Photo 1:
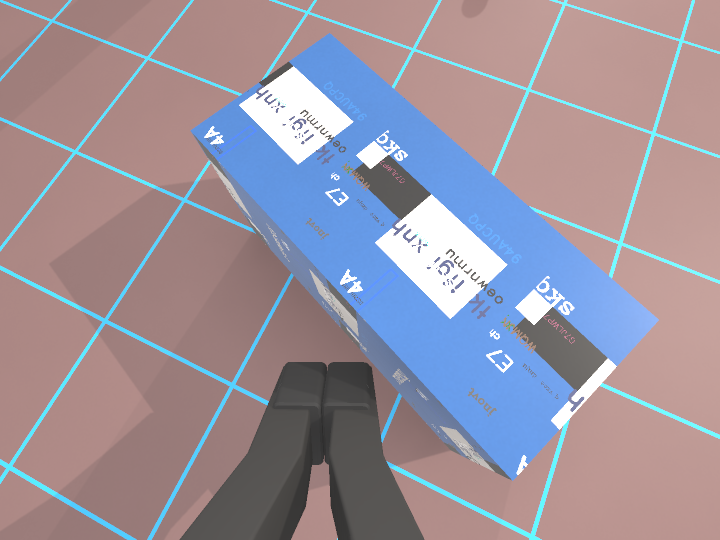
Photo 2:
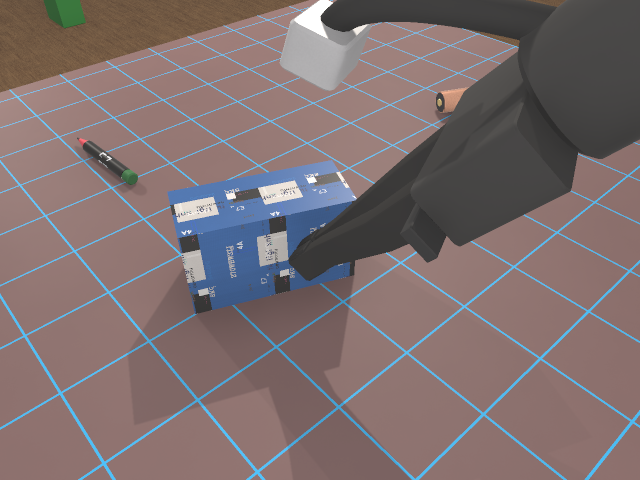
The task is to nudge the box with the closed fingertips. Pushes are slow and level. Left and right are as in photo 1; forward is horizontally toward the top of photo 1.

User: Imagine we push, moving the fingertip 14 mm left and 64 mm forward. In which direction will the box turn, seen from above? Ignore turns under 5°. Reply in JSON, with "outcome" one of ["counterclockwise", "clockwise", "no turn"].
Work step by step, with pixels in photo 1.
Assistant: The push goes from (328, 390) to (287, 176).
In photo 1, it goes mostly up.
The center of mass is at (396, 262). Projected to the push's height, it's at (398, 252).
The push's line passes left of the center of mass.
Pushing up, left of the center of mass, turns it clockwise.
Answer: {"outcome": "clockwise"}

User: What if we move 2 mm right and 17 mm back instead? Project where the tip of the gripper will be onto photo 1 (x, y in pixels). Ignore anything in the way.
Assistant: (335, 462)

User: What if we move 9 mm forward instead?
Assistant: (329, 356)

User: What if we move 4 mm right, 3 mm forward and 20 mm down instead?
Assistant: (346, 383)

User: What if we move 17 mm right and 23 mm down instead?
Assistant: (389, 393)

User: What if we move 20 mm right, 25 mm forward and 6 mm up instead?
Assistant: (404, 291)

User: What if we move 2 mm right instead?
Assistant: (336, 390)

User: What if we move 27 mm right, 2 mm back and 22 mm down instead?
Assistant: (422, 401)

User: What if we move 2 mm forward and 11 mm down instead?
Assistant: (331, 385)
